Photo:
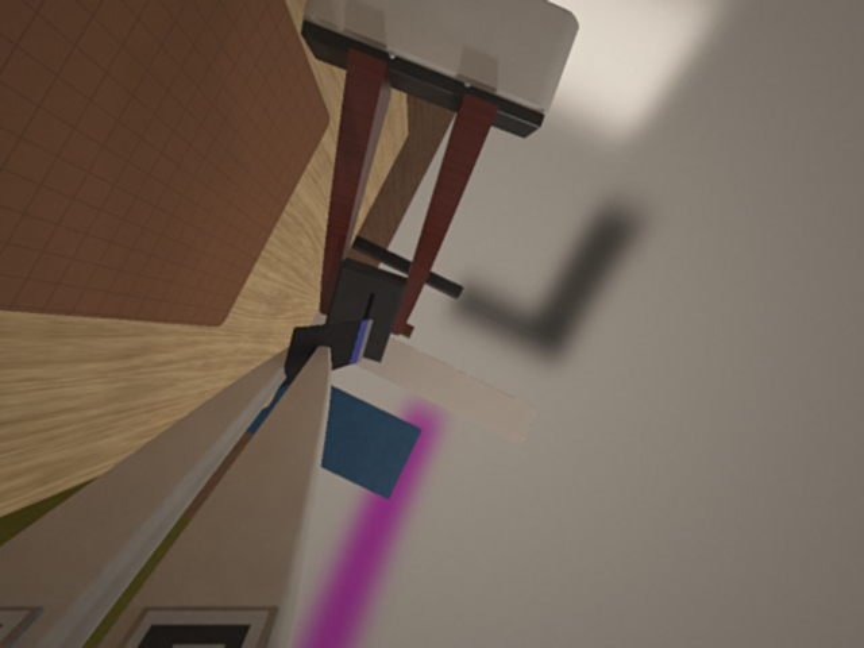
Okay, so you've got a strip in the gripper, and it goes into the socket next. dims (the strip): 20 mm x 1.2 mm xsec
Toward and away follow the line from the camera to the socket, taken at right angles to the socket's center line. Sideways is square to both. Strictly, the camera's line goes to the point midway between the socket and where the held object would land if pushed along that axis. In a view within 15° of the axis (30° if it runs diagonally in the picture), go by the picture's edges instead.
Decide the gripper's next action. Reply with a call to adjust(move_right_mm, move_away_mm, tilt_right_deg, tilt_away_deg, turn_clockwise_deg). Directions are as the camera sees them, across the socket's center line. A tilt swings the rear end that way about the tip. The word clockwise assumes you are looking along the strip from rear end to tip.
adjust(-4.6, -4.3, 24, 7, 4)
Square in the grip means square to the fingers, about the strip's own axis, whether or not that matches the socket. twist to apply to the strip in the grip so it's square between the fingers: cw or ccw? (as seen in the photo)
ccw
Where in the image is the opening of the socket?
(367, 312)
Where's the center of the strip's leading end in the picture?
(365, 340)
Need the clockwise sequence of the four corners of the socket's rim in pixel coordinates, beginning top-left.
(370, 292), (375, 293), (363, 331), (359, 330)
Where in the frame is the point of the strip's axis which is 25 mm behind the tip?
(334, 347)
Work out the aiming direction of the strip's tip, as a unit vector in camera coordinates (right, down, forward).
[0.30, -0.06, 0.95]
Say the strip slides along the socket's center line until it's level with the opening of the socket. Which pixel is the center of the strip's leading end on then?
(372, 322)
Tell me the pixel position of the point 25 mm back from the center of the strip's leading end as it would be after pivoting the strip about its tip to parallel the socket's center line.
(356, 365)
